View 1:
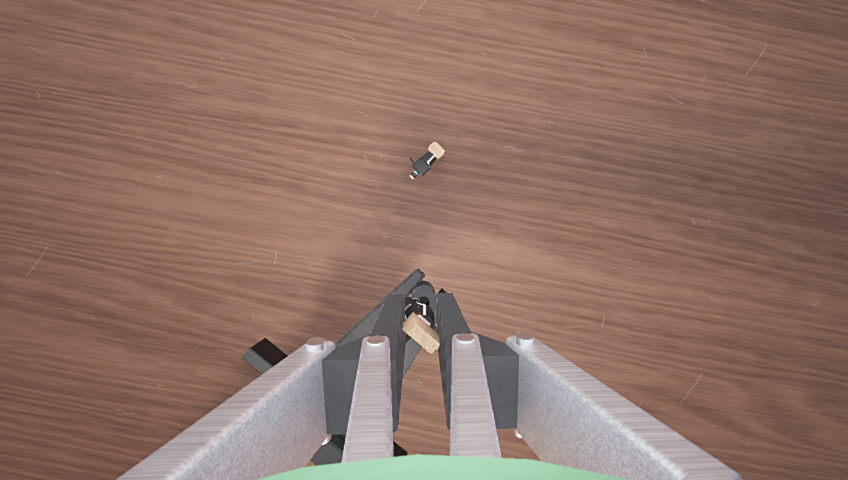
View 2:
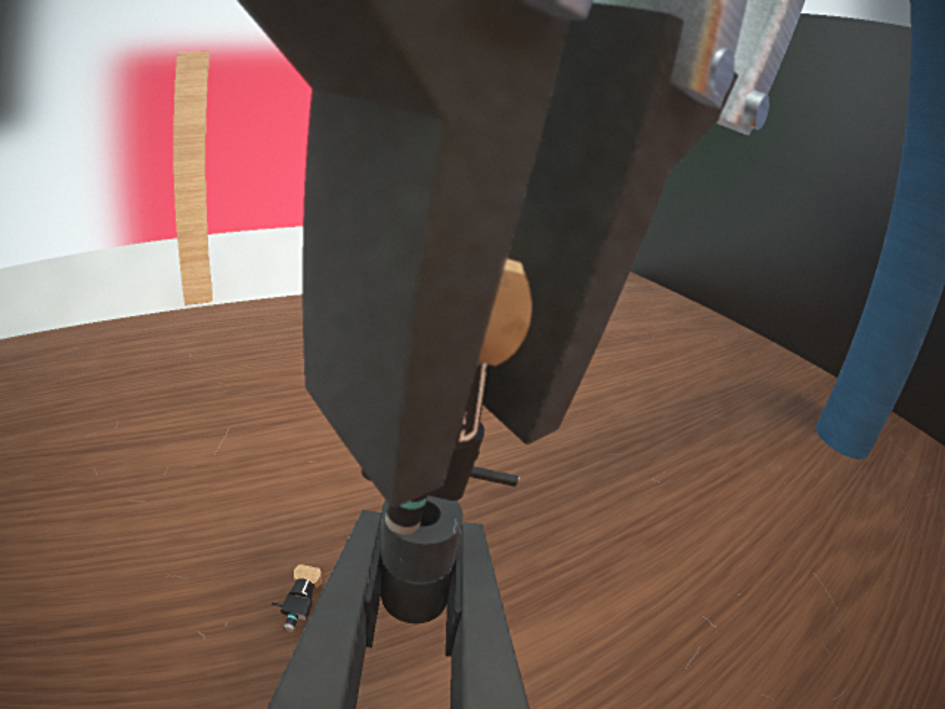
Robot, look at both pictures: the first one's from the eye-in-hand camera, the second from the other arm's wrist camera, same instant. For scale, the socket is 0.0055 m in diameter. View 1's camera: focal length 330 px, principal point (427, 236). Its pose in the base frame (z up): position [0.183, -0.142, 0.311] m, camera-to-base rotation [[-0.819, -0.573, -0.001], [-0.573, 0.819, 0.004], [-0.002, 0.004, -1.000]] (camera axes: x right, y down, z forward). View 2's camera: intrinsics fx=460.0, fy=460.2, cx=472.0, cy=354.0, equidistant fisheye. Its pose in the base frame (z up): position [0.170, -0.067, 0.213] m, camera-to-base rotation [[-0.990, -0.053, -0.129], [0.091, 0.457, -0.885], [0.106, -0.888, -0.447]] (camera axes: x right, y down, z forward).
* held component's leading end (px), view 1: (415, 303)
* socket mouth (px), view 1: (423, 302)
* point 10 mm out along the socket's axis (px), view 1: (423, 307)
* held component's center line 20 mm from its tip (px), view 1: (418, 318)
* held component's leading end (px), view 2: (402, 521)
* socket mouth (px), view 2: (422, 512)
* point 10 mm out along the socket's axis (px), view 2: (427, 463)
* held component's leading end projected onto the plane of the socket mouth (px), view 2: (402, 523)
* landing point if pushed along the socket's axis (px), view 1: (415, 303)

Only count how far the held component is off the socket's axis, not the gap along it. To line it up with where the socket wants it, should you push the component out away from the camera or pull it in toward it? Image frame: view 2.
Push out

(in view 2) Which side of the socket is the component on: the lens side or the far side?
the lens side

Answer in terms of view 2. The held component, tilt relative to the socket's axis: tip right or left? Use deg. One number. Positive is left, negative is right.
7

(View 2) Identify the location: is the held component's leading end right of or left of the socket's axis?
left

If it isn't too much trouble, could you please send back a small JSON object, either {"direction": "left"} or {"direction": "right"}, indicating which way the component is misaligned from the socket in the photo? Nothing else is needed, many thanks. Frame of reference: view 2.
{"direction": "left"}
